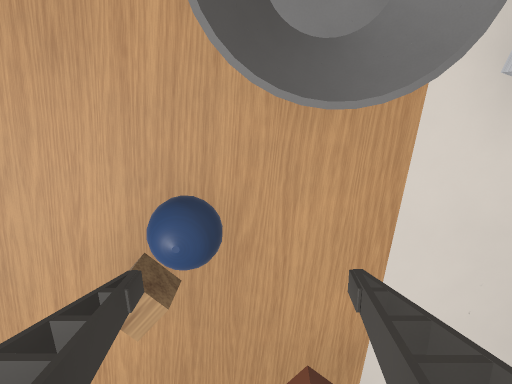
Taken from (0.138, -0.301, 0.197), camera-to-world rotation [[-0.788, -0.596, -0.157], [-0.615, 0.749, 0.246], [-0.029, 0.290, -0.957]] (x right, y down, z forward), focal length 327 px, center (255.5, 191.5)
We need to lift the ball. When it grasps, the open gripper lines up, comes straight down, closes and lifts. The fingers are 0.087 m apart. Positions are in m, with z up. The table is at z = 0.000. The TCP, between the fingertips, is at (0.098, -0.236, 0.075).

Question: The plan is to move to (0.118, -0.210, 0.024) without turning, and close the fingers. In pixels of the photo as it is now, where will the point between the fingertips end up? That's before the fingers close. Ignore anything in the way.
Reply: (195, 242)

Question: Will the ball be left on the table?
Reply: No
